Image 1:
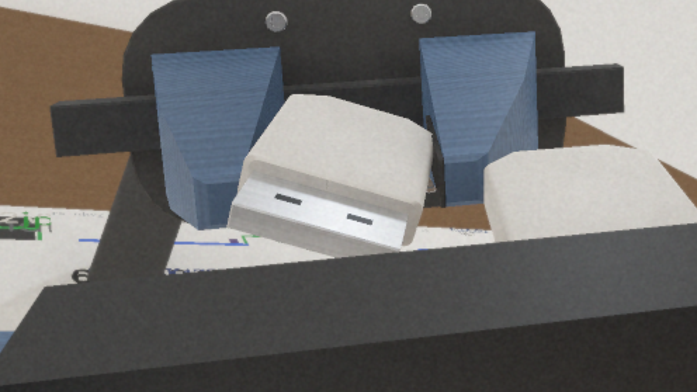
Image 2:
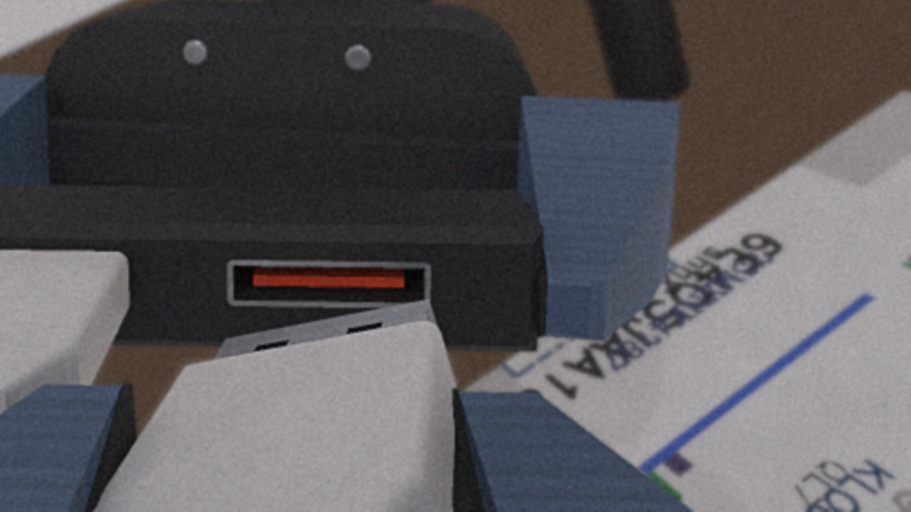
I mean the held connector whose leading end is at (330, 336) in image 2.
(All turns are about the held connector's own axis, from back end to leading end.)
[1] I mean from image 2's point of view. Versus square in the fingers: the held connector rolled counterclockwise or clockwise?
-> Counterclockwise

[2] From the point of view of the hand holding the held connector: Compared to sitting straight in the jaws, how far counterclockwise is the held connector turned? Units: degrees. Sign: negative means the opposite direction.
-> 18
